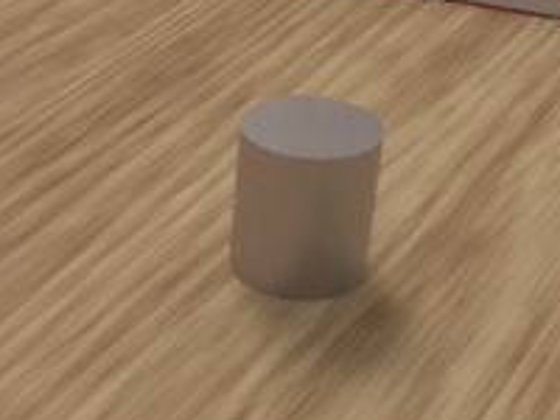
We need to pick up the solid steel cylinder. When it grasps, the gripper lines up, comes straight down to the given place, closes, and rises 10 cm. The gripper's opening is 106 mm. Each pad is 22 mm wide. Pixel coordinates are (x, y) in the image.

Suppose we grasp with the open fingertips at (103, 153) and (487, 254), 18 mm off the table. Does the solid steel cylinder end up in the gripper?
Yes.
